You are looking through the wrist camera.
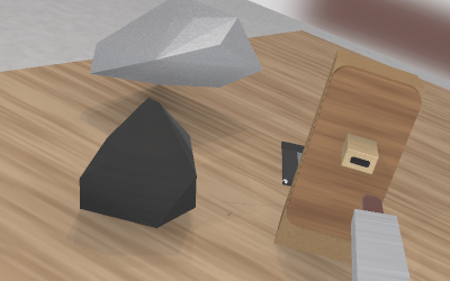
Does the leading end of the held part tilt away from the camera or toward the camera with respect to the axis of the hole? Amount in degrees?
away, 2°
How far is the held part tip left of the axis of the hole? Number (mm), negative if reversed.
-3
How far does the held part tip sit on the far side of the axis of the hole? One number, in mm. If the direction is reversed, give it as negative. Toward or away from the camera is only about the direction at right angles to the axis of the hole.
2
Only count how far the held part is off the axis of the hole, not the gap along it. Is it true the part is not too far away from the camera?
No
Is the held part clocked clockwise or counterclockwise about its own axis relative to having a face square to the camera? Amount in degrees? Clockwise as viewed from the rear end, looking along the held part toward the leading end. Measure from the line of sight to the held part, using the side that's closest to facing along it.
clockwise, 19°
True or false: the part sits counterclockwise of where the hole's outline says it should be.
True.
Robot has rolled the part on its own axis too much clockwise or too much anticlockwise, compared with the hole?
anticlockwise
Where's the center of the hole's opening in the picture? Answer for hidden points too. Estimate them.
[360, 162]
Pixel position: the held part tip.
[371, 197]
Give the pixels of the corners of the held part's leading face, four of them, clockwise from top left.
[365, 194], [377, 196], [376, 199], [365, 197]
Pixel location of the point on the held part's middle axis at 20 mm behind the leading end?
[375, 233]
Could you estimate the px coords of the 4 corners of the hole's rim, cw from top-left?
[351, 156], [370, 161], [368, 167], [349, 162]
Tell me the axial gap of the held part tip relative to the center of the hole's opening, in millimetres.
21 mm
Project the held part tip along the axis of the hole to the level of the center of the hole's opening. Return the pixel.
[368, 166]
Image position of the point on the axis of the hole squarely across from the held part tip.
[361, 192]
